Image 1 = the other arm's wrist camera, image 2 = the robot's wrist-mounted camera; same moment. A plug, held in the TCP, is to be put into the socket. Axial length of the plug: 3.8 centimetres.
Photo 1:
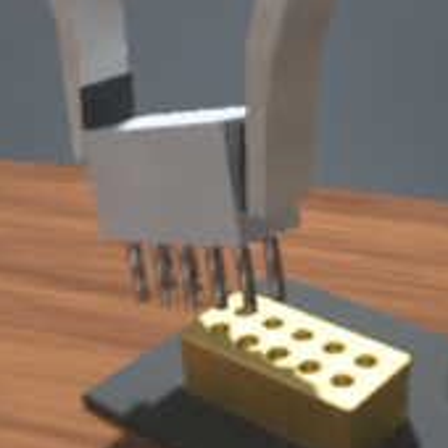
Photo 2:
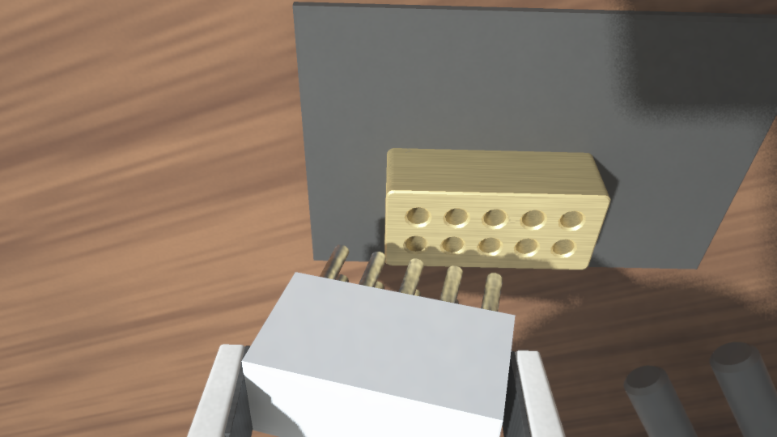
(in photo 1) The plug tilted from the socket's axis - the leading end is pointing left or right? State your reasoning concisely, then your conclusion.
Leading end at (208, 299)
30 mm back along its center line: (184, 156)
If it were straight, that would be at (196, 164)
The difference has a component of 13.5 px left
At about 5.18 px/mm, that's 13.5 / 5.18 = 2.6 mm
Its rear end leans asin(2.6 / 30) = 5° that way, so its leading end points right
So: right
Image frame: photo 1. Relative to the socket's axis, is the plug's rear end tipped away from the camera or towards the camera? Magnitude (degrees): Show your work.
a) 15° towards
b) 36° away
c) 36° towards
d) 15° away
If it were straight, the plug would be seen about 59° from end-on
It's seen about 74° from end-on
Its rear end leans 74 - 59 = 15° away from the camera, so its leading end points towards the camera
So: d
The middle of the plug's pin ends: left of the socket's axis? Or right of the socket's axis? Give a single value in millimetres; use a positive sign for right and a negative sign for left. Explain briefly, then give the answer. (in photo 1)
Leading end at (208, 299), socket at (290, 343)
Gap along the axis ≈ 8.0 mm
Pushed straight in, it lands at (211, 332)
Its miss has a component of 77.8 px left
Scale that way ≈ 4.83 px/mm
Offset = 77.8 / 4.83 = 16.1 mm
So: -16.1
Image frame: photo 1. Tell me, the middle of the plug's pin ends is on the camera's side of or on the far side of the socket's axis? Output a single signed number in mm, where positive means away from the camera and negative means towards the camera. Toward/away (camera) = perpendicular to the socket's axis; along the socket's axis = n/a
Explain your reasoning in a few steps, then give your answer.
Photo 1: leading end at (208, 299), socket at (290, 343)
Photo 2: leading end at (415, 279), socket at (492, 233)
Let g be the gap along the axis, d the offset away from photo 1's camera, and s the offset to the right in photo 1
s ≈ -16.1 mm
In photo 1 it looks 9.9 mm out along the axis: 0.83 g + 0.56 d + 0.03 s = 9.9
In photo 2 it looks 6.9 mm out along the axis: 0.69 g - 0.64 d - 0.35 s = 6.9
Solving: g = 8.0 mm, d = 6.7 mm
So: 6.7
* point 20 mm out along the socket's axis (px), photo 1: (286, 258)
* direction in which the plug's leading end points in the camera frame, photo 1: [0.11, 0.92, 0.38]
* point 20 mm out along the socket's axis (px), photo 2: (505, 305)
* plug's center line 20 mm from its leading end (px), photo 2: (392, 347)
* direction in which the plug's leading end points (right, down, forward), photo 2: [0.24, -0.54, 0.81]
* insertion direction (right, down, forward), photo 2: [0.01, -0.66, 0.75]
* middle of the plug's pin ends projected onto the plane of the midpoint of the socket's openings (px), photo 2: (414, 252)
